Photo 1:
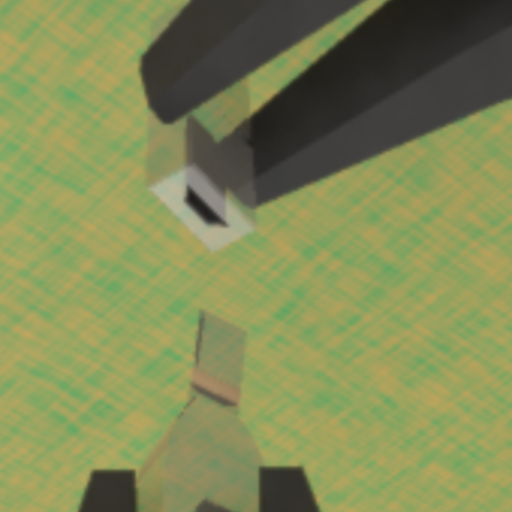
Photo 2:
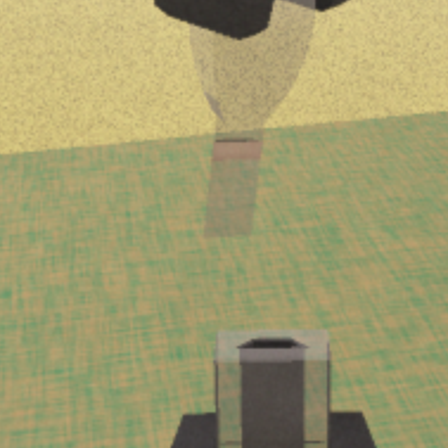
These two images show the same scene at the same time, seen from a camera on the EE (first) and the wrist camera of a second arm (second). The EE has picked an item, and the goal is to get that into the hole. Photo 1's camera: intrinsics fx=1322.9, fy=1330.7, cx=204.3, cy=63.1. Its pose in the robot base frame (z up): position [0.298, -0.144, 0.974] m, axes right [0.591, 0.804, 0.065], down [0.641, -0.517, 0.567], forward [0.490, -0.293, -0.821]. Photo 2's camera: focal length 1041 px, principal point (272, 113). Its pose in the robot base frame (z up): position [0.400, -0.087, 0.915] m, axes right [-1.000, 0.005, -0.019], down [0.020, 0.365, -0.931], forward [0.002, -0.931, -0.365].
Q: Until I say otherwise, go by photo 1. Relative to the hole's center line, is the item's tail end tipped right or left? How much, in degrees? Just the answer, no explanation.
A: 6 degrees left
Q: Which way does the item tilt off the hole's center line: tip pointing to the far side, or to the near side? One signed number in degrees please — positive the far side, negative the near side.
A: 5
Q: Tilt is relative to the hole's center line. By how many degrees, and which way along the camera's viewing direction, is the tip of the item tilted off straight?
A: 5° away from the camera
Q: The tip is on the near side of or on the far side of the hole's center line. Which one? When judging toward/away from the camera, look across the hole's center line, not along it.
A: far side
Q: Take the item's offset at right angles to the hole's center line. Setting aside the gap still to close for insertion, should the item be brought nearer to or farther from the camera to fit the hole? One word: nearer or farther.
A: nearer
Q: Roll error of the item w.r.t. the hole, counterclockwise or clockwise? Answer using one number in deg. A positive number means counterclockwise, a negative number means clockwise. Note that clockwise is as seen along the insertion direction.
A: 25
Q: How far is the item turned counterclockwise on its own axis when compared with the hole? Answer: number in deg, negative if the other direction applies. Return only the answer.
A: 25
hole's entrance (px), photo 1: (202, 209)
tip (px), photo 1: (221, 321)
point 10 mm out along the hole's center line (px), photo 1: (202, 260)
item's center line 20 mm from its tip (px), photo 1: (207, 435)
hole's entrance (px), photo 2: (272, 343)
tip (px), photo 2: (225, 235)
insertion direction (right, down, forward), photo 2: [0.01, 0.95, 0.31]
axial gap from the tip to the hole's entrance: 15.6 mm
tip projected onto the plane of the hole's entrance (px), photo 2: (227, 337)
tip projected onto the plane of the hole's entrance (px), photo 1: (219, 240)
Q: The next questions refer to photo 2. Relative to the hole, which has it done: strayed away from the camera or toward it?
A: away
